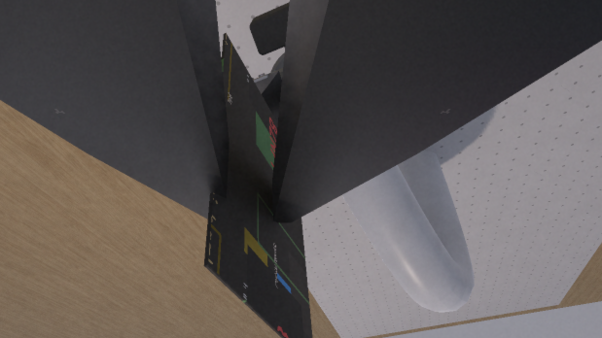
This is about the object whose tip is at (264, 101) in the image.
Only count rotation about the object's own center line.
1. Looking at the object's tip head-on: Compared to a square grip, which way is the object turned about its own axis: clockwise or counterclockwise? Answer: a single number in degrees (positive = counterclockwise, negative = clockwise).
-28
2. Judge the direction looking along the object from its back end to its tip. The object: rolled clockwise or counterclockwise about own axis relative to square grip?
counterclockwise
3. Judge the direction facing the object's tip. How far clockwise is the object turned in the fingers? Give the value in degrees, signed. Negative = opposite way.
28
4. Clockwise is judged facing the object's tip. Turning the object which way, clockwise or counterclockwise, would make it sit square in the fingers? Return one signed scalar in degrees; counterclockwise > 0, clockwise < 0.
28
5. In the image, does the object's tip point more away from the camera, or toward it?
away
